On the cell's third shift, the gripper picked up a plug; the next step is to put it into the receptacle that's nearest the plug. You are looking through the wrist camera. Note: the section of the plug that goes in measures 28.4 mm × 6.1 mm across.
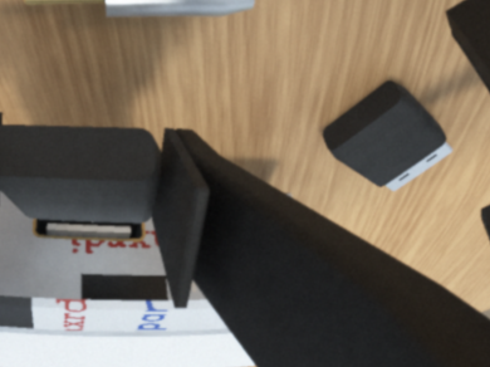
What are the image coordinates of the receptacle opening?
(89, 226)
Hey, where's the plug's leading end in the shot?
(91, 210)
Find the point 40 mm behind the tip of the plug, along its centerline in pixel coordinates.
(74, 164)
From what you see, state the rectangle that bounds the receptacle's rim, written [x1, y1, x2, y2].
[34, 213, 142, 239]
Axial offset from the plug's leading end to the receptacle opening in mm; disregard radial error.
9 mm
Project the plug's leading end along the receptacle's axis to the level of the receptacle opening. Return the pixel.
(89, 226)
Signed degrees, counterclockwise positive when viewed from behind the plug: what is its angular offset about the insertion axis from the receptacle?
-3
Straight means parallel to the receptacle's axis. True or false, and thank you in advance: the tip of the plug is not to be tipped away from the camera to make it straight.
True
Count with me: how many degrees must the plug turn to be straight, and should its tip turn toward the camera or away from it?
22 degrees, toward the camera.
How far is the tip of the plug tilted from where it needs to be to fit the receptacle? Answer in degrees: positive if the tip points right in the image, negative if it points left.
+6°
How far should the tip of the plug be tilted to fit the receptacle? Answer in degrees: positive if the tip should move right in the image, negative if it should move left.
-6°
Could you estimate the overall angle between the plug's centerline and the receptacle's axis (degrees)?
23°
